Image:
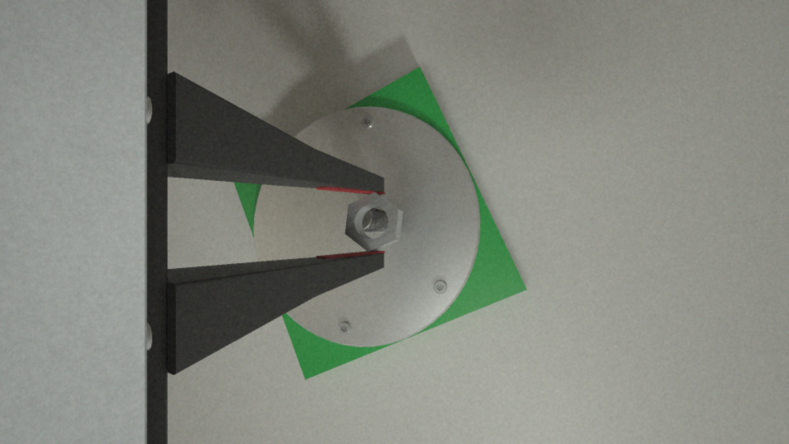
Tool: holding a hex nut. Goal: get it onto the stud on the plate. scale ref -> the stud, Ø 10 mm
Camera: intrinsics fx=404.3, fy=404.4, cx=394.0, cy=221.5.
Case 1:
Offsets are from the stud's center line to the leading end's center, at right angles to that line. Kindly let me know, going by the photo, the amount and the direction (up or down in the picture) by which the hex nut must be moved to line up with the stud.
Up, 0.7 mm
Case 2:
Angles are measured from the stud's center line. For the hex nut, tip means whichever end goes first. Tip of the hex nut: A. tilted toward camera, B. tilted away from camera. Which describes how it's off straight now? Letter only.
B
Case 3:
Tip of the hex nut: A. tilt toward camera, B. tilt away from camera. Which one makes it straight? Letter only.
A
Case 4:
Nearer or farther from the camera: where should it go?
farther
